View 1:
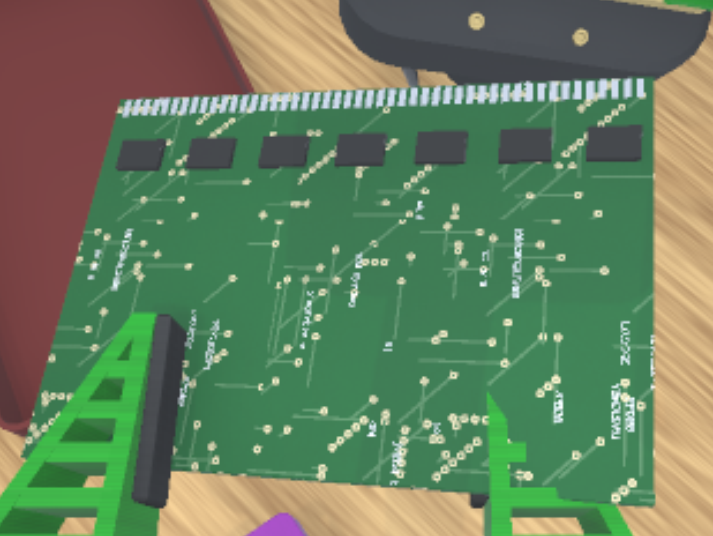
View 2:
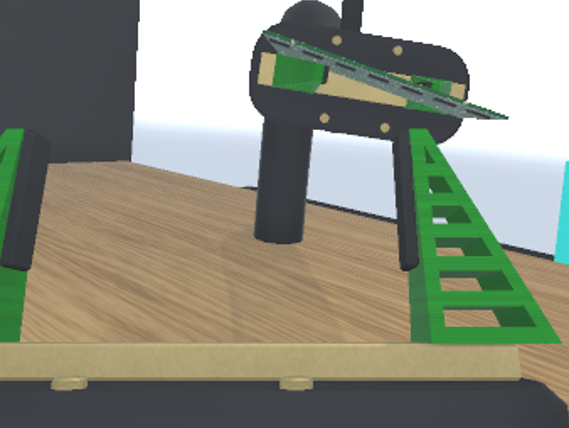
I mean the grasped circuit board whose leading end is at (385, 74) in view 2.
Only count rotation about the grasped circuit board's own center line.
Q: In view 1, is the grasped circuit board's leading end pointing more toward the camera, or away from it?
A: away
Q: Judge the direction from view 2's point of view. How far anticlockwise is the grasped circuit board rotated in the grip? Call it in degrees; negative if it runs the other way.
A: -10.9
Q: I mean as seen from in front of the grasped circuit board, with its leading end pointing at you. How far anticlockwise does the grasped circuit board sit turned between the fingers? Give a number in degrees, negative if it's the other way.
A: -10.9
